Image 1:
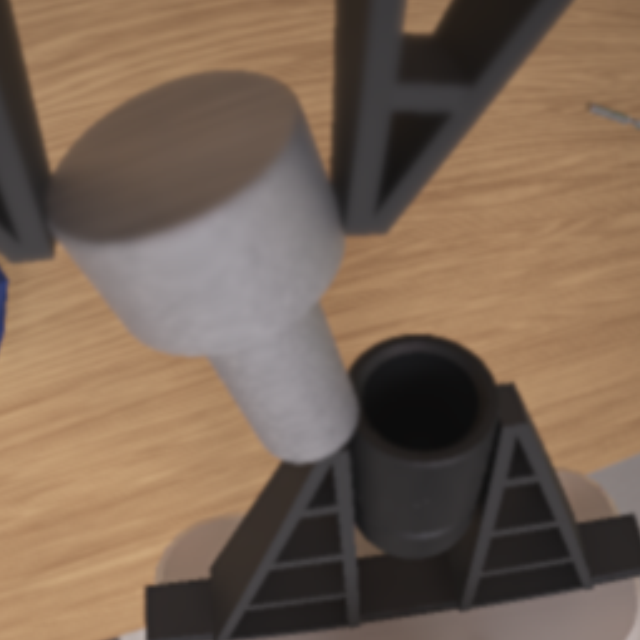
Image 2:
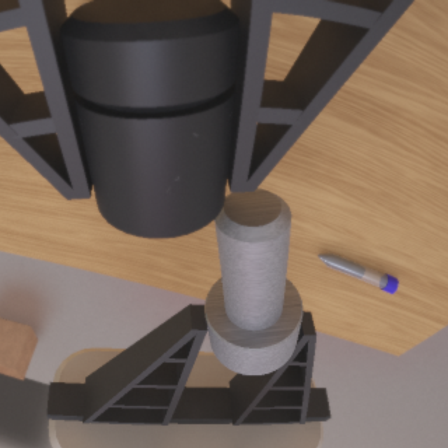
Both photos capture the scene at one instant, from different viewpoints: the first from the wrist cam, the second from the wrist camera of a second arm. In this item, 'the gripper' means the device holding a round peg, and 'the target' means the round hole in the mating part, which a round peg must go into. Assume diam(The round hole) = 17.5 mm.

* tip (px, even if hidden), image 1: [309, 422]
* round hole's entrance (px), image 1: [421, 394]
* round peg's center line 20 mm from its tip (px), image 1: [267, 338]
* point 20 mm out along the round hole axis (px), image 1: [426, 299]
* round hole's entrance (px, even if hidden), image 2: [160, 194]
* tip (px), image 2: [252, 206]
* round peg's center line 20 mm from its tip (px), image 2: [253, 271]
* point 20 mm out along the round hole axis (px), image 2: [163, 262]
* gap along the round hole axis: 1.0 mm
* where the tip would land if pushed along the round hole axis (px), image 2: [253, 202]
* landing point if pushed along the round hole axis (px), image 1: [310, 426]
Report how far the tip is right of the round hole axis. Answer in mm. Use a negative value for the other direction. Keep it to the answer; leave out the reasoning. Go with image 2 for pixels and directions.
17.0
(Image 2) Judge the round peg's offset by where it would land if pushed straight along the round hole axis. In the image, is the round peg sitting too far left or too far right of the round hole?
Right
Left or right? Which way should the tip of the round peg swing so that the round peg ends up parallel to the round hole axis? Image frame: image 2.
right
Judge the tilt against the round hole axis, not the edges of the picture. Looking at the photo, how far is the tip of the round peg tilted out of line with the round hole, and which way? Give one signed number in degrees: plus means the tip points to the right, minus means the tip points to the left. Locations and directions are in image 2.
-9°
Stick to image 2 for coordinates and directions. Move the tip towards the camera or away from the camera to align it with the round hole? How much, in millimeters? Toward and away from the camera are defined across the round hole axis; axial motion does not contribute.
0.1 mm away
